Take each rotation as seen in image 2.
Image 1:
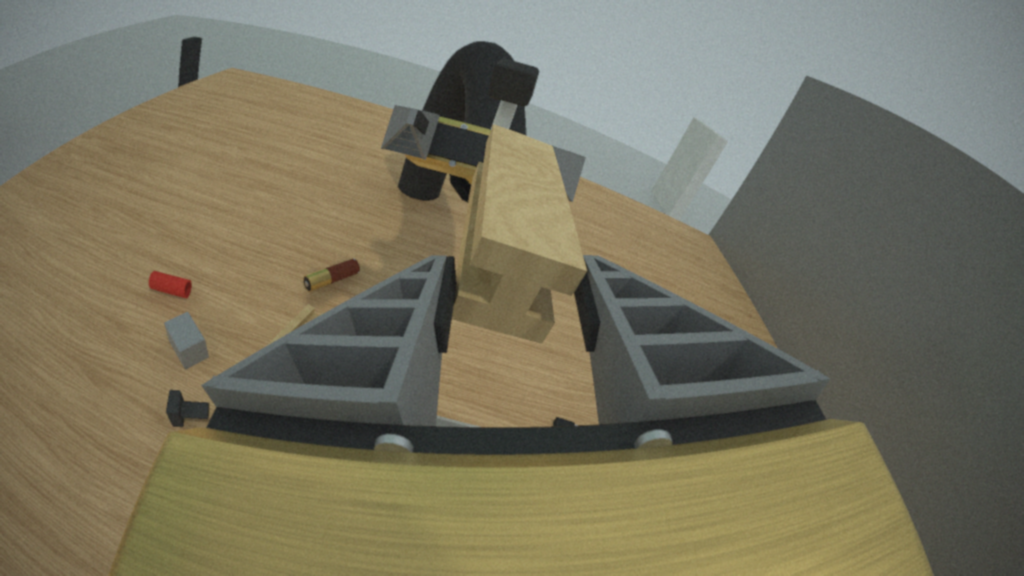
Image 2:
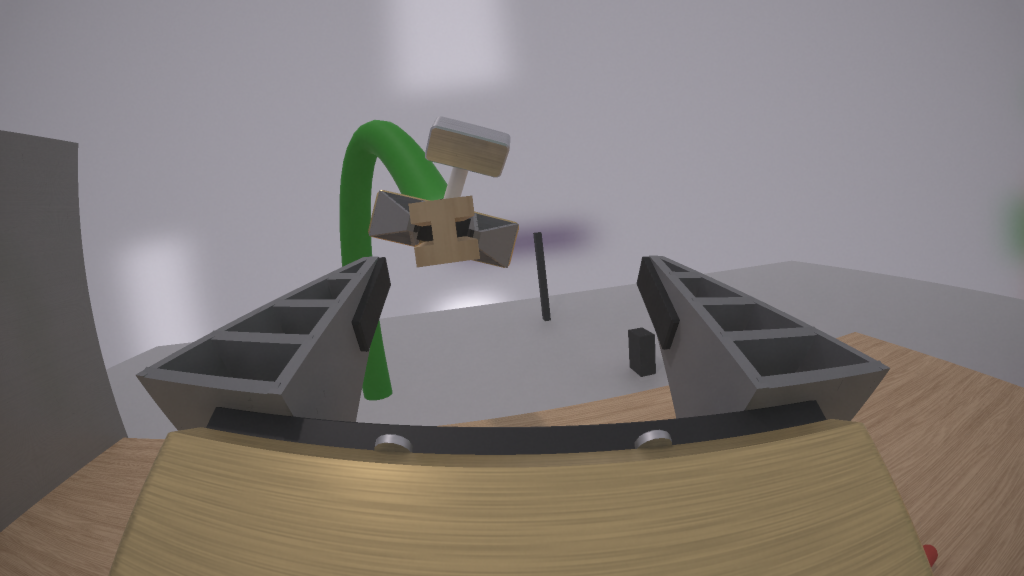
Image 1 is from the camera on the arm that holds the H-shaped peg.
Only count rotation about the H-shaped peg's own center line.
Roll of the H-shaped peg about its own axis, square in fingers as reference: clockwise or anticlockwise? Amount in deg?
Anticlockwise, 21°
